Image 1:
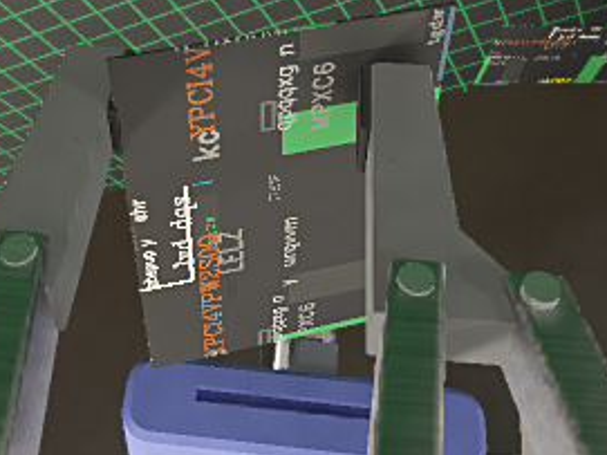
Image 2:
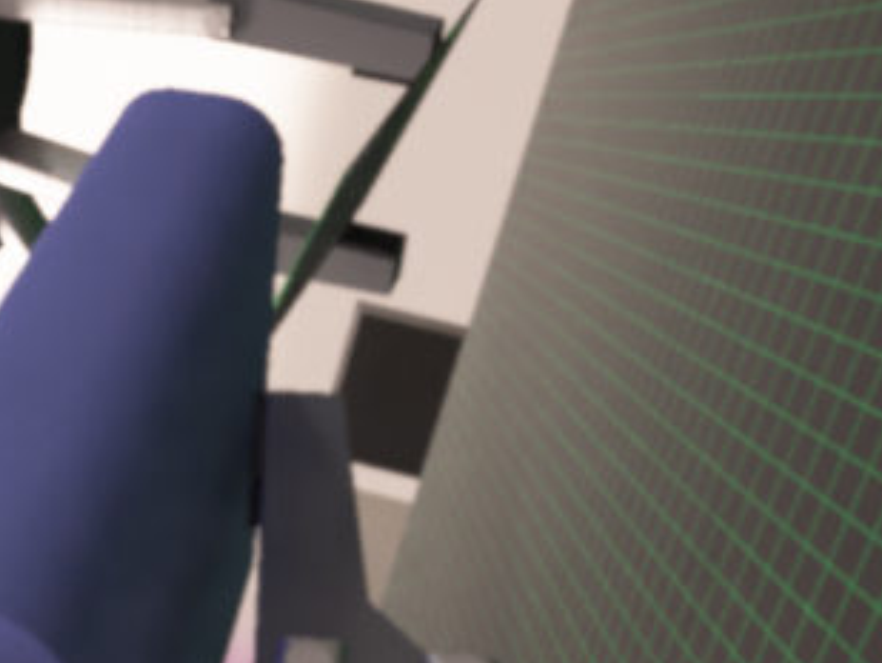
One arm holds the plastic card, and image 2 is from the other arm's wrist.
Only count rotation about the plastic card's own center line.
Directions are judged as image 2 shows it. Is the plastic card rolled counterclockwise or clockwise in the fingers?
clockwise
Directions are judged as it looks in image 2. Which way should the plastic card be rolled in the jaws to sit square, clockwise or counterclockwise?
counterclockwise
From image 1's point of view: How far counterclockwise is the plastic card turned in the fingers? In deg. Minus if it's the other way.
+19
